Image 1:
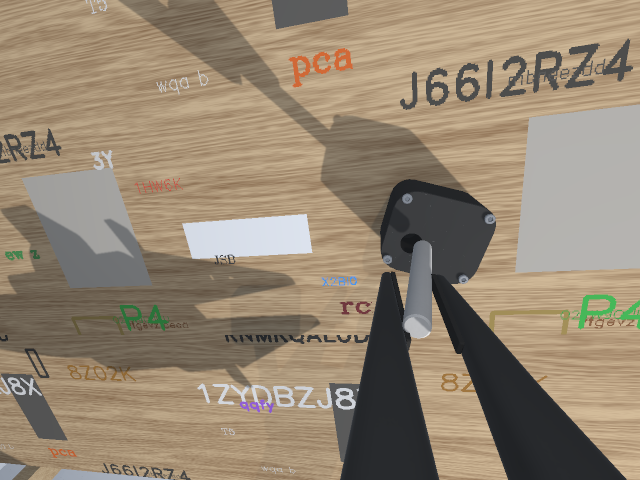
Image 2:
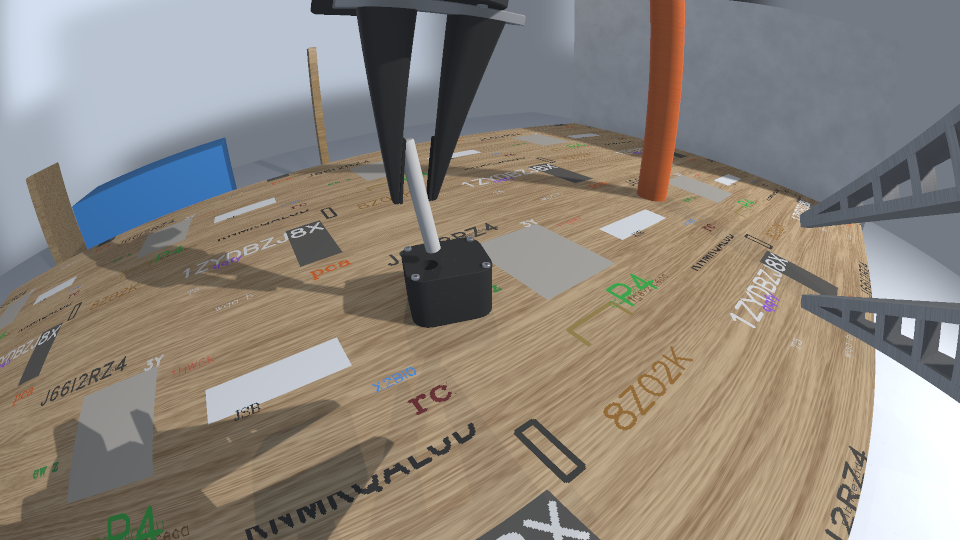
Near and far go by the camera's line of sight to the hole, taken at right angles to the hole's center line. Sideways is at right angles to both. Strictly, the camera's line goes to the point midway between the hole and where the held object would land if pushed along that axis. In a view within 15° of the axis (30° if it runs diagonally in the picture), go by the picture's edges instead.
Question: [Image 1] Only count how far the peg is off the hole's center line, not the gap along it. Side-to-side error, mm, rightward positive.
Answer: 5.0 mm

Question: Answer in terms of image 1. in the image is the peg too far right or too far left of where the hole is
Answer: too far right

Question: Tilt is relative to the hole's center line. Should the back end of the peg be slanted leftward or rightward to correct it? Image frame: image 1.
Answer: It should be slanted rightward.

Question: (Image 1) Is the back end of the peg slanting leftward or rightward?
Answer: It slants leftward.

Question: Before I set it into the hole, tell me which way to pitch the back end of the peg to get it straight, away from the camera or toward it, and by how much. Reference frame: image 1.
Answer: Away from the camera by 4°
